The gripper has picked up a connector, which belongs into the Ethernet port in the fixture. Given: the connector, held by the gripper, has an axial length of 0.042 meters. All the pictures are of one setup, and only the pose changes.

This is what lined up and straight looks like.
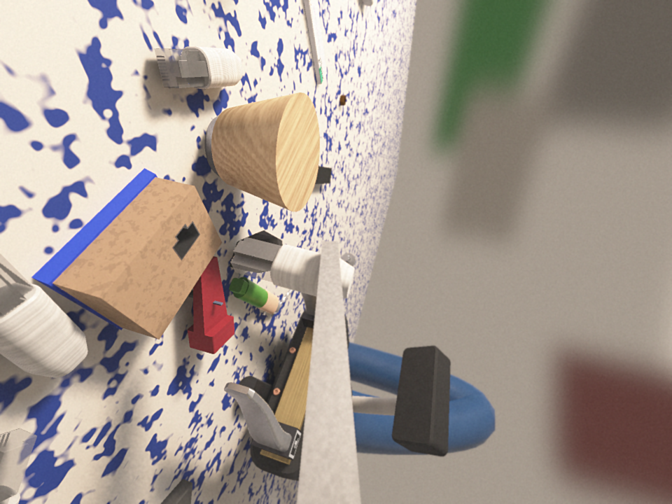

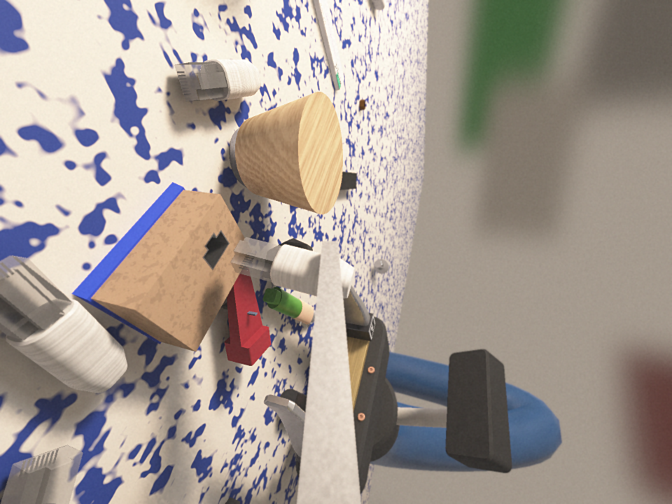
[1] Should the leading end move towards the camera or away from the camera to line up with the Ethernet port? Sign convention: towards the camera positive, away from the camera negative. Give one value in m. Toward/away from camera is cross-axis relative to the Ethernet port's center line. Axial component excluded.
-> 0.0002

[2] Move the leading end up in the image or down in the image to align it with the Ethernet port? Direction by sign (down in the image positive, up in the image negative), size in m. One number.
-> -0.0001

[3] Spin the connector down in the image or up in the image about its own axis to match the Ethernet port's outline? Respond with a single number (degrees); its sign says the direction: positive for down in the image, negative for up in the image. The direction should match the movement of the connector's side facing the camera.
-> 0

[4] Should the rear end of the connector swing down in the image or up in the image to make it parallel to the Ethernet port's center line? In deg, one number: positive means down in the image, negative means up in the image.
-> -4

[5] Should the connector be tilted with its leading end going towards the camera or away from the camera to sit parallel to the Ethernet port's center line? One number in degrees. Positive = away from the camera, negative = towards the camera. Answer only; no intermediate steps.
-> 7

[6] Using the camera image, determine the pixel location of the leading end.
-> (240, 254)

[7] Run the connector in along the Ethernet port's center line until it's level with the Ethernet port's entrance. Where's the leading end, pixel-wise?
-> (217, 250)

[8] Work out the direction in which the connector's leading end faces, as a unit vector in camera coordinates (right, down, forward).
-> [-0.96, -0.24, 0.14]

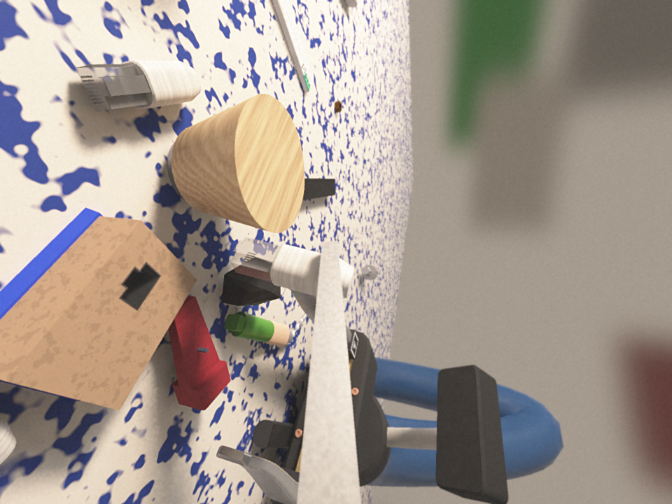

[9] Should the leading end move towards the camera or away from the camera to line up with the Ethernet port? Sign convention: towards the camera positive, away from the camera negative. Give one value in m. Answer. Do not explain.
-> 0.0189

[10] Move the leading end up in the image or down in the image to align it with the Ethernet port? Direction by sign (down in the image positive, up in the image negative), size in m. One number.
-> 0.0150

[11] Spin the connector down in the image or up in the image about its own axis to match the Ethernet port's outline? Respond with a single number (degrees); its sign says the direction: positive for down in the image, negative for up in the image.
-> 0

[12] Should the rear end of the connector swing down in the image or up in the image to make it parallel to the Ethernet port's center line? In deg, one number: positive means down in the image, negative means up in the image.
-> -7

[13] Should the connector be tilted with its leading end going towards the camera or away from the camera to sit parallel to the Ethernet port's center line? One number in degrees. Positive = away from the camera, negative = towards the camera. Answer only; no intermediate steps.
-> 6

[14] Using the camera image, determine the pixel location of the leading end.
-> (240, 254)

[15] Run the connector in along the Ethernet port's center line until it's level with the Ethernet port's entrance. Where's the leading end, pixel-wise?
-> (193, 248)

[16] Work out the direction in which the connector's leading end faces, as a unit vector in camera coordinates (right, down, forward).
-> [-0.96, -0.24, 0.14]

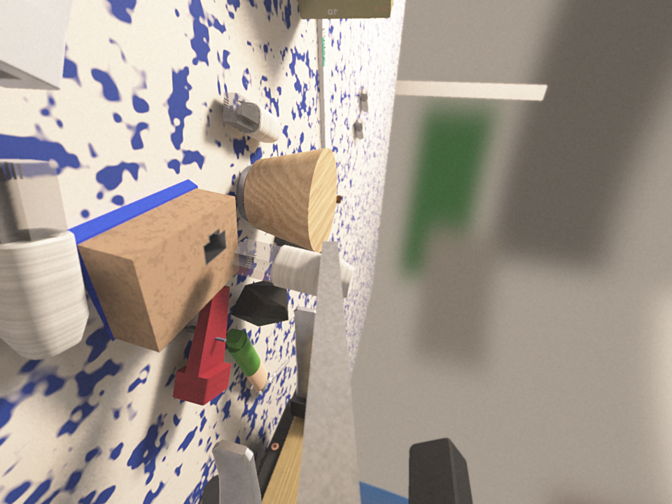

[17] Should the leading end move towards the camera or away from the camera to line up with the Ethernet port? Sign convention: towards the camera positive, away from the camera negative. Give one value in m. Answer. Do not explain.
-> 0.0025

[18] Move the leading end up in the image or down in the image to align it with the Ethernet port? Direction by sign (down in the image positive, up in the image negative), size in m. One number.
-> -0.0008

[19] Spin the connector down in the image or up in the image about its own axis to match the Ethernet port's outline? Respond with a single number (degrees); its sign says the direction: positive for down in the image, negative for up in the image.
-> -23

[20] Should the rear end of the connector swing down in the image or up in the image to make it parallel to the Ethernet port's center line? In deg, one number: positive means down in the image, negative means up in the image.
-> 0

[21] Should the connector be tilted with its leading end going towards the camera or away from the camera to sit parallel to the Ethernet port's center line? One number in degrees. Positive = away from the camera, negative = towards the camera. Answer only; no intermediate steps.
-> 0

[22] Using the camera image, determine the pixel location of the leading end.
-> (240, 255)

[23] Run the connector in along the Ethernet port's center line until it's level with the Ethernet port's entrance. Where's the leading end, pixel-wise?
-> (218, 250)

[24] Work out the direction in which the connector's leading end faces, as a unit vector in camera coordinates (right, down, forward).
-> [-0.96, -0.22, 0.15]

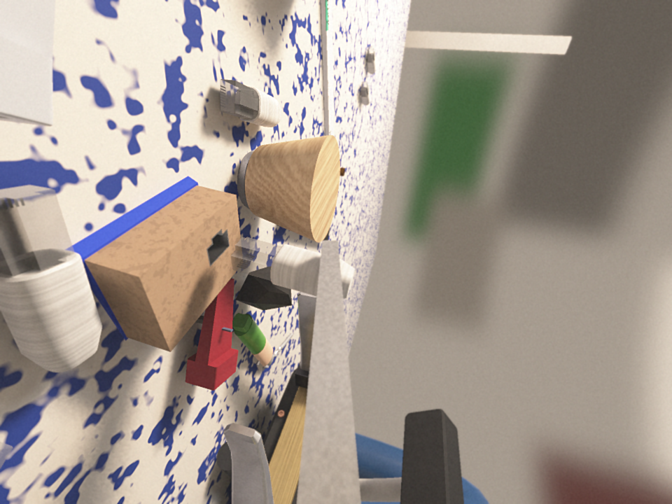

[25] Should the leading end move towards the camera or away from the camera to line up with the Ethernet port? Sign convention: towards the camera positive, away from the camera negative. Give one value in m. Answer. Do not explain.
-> 0.0000

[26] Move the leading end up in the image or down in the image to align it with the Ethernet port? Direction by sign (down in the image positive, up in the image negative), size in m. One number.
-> 0.0001

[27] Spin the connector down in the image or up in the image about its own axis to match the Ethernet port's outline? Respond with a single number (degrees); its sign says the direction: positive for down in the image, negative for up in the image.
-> 0

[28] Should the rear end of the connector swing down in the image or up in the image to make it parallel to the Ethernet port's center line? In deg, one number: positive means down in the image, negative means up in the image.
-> 0

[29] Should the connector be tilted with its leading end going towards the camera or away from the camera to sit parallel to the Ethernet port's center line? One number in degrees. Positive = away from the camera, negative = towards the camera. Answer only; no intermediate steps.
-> 0

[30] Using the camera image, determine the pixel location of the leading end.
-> (239, 252)

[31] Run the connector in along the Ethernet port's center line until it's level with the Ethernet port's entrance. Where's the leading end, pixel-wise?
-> (218, 247)

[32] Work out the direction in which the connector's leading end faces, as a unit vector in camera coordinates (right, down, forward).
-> [-0.96, -0.25, 0.12]

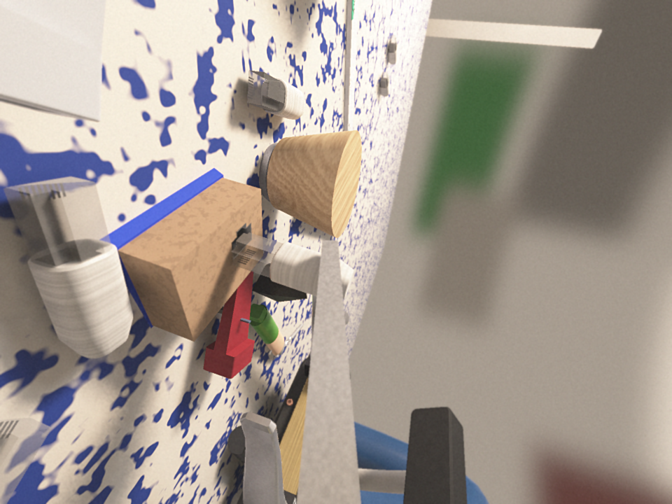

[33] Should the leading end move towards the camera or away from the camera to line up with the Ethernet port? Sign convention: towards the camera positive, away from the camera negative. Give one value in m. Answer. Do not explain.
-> -0.0010

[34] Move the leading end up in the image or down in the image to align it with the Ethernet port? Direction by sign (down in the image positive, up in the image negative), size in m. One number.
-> -0.0028

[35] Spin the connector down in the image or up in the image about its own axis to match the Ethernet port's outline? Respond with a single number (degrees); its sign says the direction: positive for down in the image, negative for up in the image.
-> -2

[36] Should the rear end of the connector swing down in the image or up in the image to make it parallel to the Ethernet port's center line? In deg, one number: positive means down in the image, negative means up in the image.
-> 0

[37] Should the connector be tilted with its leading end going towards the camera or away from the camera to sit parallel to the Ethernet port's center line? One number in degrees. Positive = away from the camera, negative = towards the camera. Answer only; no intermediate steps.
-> 0

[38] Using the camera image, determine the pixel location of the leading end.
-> (240, 248)

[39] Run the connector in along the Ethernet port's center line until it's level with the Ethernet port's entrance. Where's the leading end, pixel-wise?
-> (238, 247)

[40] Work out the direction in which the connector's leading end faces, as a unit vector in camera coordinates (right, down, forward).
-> [-0.94, -0.30, 0.14]

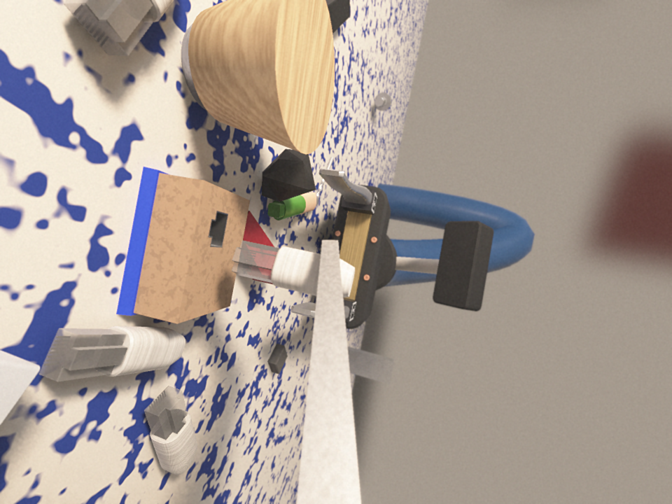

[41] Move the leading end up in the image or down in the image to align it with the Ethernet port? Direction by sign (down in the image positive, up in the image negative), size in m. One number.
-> -0.0086

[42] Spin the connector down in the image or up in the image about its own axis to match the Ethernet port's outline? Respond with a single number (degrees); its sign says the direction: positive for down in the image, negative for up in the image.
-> 17

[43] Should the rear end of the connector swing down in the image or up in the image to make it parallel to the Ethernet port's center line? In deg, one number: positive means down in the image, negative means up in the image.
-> -1

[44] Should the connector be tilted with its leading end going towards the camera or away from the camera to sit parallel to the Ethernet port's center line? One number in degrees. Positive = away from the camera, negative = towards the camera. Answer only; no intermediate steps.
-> 0

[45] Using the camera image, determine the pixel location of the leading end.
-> (240, 257)

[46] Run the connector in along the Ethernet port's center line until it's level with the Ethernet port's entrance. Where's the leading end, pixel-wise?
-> (215, 252)

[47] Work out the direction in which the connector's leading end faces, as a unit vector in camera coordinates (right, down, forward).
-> [-0.97, -0.20, 0.15]

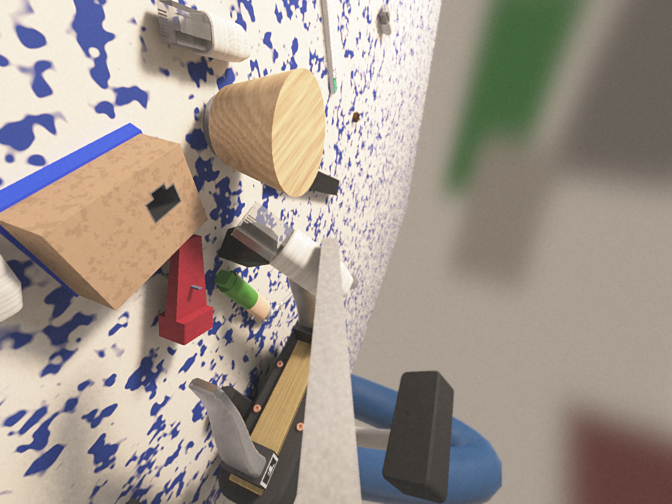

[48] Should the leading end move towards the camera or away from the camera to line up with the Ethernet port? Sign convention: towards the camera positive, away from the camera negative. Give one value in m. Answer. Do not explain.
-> -0.0005

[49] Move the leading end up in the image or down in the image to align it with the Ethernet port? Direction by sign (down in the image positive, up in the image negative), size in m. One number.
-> 0.0030

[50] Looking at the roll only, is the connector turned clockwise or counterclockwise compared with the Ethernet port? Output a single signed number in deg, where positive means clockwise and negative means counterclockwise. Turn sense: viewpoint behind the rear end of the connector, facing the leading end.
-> -10

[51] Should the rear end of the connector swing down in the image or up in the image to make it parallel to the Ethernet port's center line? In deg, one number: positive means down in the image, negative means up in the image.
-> -19

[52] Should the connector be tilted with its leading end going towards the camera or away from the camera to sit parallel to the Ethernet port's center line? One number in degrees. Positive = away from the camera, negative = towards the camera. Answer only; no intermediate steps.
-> 29

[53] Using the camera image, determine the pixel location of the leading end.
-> (243, 217)

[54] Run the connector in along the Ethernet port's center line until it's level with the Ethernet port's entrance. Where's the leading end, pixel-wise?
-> (165, 194)

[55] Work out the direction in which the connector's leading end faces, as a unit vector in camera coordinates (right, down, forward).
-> [-0.76, -0.58, -0.28]
